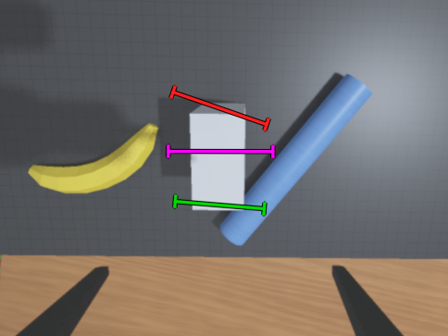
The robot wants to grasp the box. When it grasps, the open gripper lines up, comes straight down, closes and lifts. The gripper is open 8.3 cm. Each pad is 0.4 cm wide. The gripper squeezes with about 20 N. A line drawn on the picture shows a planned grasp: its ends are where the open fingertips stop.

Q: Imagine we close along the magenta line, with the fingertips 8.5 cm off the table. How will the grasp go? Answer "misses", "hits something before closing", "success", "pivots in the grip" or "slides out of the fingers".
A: success
